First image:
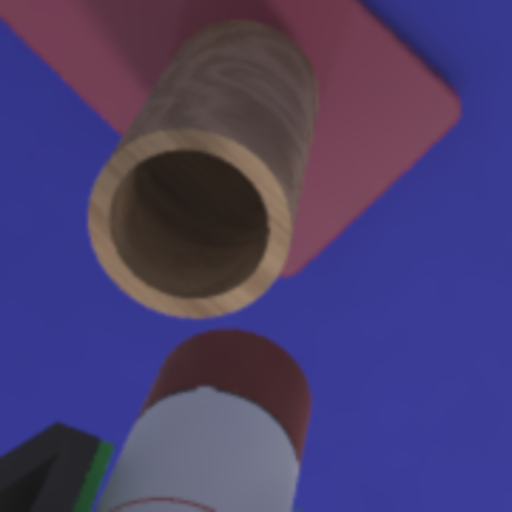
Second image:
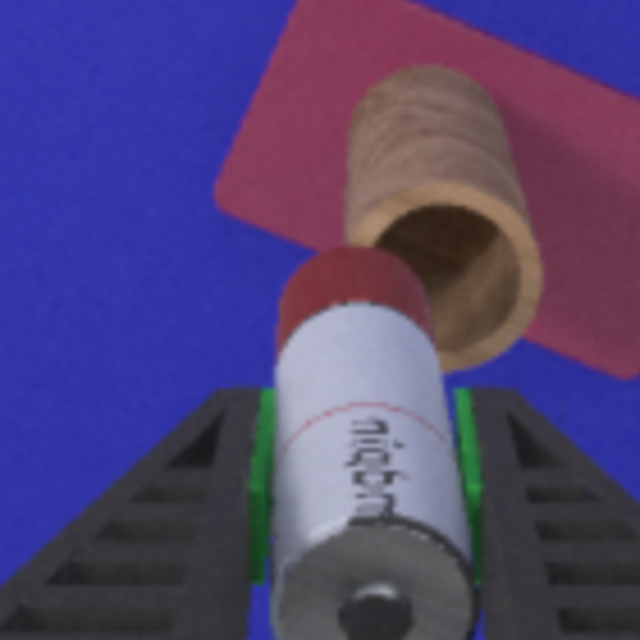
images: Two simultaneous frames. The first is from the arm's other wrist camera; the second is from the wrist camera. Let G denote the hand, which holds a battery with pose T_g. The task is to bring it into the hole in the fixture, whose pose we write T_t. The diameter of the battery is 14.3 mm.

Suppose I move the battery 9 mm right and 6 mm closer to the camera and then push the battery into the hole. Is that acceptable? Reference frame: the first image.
Not yet. That move goes the wrong way. Shift the battery 9 mm left and 6 mm closer to the camera. Then push it straight in.
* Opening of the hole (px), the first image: (188, 225)
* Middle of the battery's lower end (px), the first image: (233, 397)
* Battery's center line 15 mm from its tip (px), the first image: (209, 470)
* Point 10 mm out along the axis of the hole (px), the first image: (174, 259)
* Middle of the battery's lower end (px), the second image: (353, 314)
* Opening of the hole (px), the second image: (442, 278)
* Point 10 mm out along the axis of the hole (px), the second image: (446, 313)
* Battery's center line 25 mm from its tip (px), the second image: (362, 438)
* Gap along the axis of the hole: 24 mm
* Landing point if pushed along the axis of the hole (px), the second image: (355, 232)
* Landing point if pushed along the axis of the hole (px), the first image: (257, 299)
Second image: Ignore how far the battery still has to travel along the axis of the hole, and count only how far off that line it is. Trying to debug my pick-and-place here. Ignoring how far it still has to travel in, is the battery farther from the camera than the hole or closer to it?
Closer
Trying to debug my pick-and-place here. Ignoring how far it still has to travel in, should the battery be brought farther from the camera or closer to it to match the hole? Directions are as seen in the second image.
Farther
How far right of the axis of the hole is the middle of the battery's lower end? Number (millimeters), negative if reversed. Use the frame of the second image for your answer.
-9
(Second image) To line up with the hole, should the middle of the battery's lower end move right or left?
Right
